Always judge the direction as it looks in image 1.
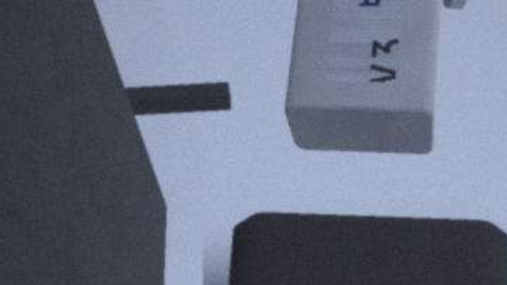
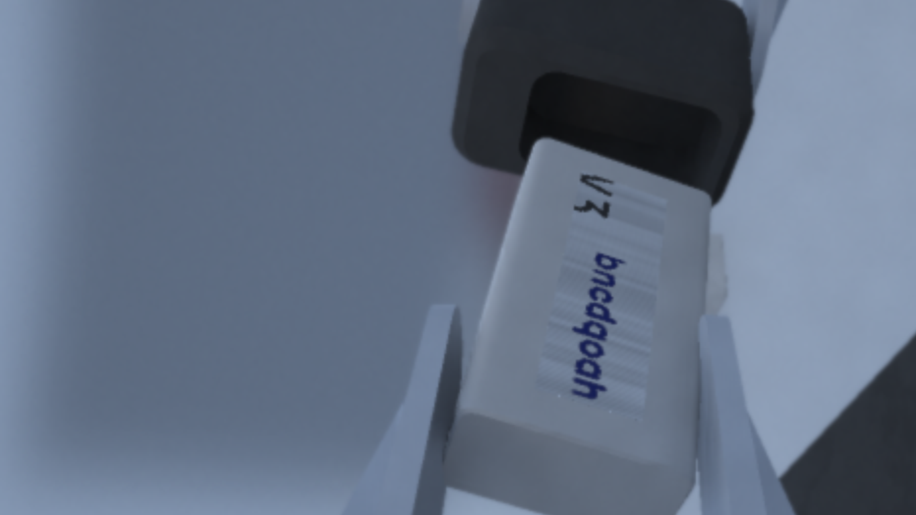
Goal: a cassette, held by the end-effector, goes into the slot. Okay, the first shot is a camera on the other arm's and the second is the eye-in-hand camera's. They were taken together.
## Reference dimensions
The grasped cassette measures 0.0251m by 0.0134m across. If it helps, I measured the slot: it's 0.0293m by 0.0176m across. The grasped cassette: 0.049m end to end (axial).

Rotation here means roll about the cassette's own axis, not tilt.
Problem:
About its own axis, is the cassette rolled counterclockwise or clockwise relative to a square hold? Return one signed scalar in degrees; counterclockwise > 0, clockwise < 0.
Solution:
+16
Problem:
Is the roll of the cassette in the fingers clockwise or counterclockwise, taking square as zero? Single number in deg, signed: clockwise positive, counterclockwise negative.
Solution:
-16
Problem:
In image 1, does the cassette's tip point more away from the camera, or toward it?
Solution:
toward
